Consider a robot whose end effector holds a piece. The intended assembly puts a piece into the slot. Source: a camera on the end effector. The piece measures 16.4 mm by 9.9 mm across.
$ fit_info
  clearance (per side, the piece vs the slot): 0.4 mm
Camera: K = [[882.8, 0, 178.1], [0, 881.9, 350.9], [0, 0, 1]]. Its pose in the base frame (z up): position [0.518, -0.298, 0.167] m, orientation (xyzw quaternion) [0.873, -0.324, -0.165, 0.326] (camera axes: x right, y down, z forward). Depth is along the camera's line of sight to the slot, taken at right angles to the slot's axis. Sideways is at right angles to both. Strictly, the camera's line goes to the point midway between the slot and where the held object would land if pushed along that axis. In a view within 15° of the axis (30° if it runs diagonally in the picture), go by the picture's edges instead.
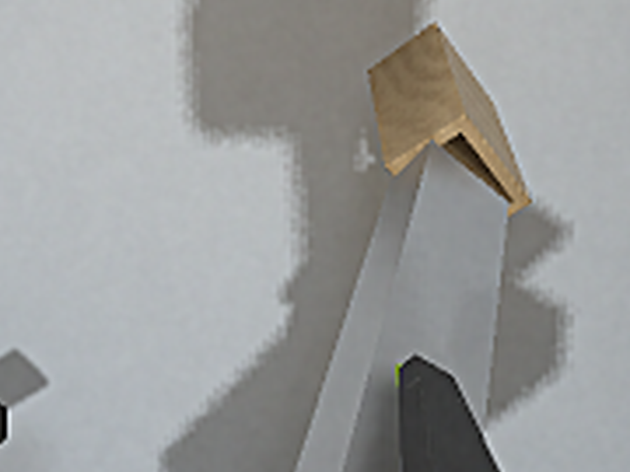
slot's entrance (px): (459, 186)
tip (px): (448, 191)
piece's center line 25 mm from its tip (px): (430, 273)
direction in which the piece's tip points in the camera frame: [0.33, -0.60, 0.73]
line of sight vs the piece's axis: 28°
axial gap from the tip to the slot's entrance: 2.5 mm
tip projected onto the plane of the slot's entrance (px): (446, 183)
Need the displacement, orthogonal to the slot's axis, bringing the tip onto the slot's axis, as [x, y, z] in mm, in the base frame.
[1.4, -1.9, 0.0]
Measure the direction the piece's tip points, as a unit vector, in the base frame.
[0.15, -0.21, -0.97]
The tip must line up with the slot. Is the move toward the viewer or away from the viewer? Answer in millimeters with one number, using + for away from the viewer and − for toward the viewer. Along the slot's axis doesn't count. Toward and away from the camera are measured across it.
1.3
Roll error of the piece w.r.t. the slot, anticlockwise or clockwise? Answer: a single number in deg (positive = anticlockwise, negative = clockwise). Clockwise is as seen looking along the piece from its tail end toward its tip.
15
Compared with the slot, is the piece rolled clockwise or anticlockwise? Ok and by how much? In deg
anticlockwise, 15°
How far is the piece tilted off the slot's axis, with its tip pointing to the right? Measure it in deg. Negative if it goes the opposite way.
12
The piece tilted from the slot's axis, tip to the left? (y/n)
no
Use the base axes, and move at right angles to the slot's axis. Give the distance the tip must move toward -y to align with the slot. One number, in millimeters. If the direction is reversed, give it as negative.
1.9
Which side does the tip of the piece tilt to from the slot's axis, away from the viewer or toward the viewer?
away
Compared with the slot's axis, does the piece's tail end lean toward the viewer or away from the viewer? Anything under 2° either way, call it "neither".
toward
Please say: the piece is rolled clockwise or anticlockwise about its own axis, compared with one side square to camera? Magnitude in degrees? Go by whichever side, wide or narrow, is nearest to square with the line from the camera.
clockwise, 33°
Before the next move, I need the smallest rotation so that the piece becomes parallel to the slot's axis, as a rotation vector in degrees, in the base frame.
[12, 9, 0]
